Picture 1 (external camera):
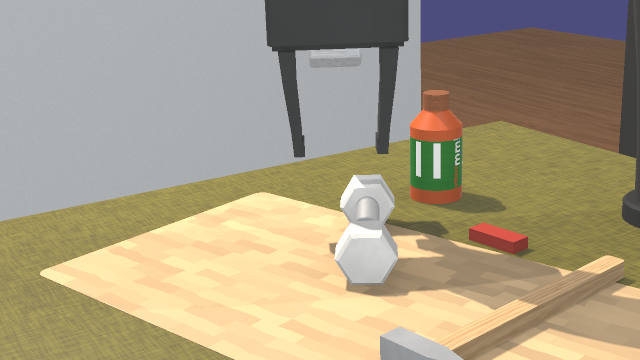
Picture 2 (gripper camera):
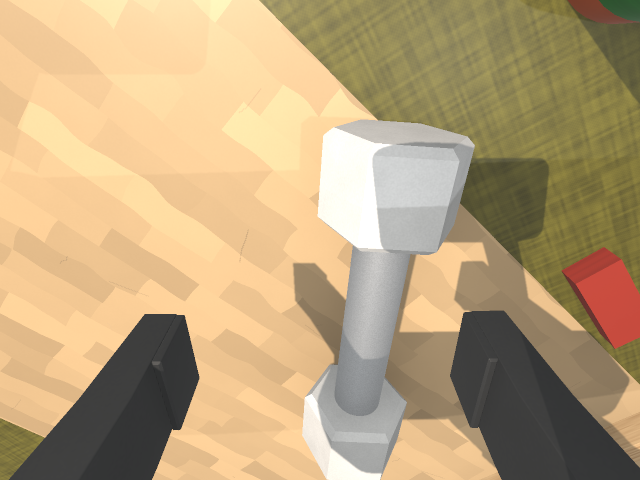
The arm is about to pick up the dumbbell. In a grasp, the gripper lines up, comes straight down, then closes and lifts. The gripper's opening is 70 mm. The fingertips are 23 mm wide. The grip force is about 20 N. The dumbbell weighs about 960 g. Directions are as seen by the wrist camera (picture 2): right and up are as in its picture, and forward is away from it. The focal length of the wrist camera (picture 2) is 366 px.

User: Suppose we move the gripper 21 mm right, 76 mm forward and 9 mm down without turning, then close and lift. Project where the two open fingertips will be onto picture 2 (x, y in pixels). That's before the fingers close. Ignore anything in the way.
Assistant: (292, 320) and (439, 318)

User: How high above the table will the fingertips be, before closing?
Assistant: 21 mm

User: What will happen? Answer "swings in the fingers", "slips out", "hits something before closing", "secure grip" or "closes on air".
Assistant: secure grip

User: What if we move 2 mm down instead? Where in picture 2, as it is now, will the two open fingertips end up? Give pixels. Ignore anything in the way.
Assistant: (191, 355) and (454, 352)

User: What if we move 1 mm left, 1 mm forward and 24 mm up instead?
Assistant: (189, 258) and (449, 255)

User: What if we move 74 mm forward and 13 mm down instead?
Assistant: (247, 328) and (396, 326)

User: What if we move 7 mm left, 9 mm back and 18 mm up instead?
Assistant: (149, 285) and (438, 282)

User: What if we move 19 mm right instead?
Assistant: (265, 347) and (528, 344)

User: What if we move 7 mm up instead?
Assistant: (193, 320) and (455, 317)

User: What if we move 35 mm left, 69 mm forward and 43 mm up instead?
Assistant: (169, 208) and (322, 206)
